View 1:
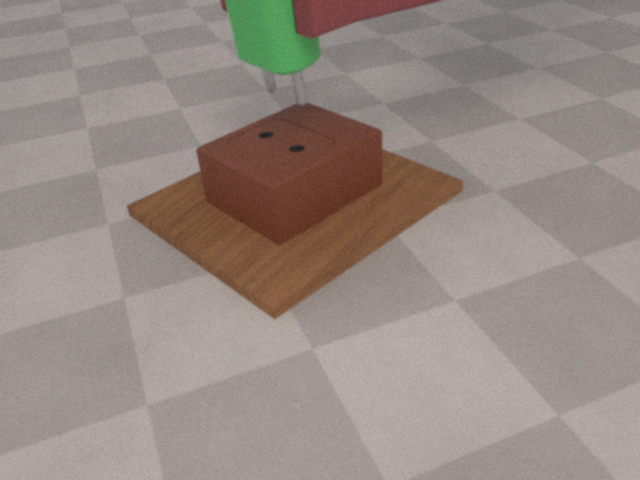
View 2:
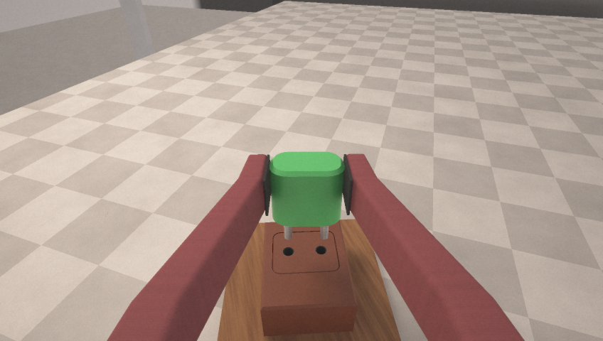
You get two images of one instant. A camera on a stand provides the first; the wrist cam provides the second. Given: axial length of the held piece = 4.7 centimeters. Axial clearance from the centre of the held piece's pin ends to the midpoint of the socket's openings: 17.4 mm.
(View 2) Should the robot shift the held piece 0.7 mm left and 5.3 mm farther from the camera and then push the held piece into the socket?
Not yet. Tilt the held piece's top 6° closer to the camera, pivoting on its tip. Twist it 3° counterclockwise, as seen from its top. Then make that move, and slide it straight in.
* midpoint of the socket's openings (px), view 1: x=281, y=141
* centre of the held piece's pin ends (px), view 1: x=286, y=96
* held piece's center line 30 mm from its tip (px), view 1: x=272, y=21
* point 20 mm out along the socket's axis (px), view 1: x=276, y=94
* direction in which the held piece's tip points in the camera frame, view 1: [0.13, 0.76, 0.64]
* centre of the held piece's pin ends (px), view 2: x=306, y=237
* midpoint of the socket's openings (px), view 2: x=304, y=250
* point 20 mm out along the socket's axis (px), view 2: x=305, y=226
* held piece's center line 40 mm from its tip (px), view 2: x=306, y=173
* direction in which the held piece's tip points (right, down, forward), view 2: [0.00, 0.86, 0.51]
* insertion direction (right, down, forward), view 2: [0.00, 0.81, 0.59]
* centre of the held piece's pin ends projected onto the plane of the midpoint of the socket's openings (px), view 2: x=305, y=258
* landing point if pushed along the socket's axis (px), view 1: x=290, y=136
